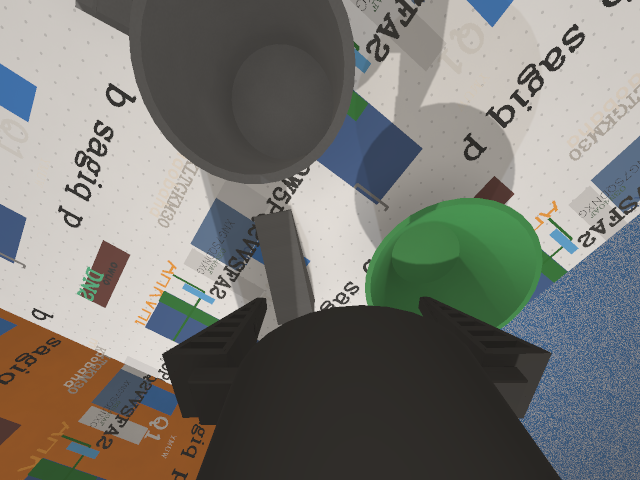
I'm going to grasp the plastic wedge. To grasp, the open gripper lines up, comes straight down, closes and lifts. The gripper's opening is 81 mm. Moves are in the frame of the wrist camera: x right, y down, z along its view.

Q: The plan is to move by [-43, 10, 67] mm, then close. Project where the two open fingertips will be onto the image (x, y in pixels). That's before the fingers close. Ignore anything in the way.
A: [231, 294] and [331, 294]

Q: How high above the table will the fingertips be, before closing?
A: 13 mm

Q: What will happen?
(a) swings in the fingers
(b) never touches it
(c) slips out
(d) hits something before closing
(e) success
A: e
